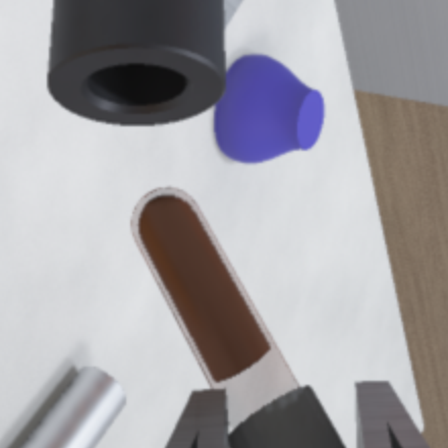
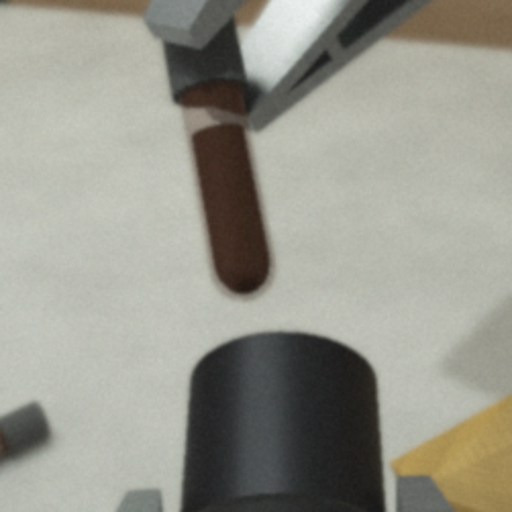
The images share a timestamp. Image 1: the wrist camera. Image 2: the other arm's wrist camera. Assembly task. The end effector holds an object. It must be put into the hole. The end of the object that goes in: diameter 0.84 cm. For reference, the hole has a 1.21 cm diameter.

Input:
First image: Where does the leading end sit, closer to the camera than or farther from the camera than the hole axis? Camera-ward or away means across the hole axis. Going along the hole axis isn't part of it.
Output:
farther

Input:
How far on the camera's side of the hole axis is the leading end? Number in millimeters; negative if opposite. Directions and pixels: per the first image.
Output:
-3.9

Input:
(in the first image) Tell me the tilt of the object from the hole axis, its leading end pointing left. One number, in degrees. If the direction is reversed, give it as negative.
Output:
27

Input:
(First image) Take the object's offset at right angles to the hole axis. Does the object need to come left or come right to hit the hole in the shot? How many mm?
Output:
Left, 1.9 mm

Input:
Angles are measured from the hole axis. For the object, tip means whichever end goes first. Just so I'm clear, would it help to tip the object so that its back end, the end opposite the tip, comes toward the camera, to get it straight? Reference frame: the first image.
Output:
No
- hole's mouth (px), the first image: [137, 89]
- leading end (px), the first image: [150, 194]
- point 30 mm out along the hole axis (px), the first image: [130, 345]
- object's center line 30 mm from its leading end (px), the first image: [278, 431]
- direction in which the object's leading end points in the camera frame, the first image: [-0.50, -0.72, 0.49]
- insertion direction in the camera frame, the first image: [-0.04, -0.83, 0.56]
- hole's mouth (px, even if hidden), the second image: [283, 382]
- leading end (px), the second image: [249, 299]
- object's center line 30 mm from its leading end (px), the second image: [207, 79]
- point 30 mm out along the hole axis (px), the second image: [284, 185]
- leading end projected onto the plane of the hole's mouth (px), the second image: [246, 384]
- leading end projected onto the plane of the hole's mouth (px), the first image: [152, 104]
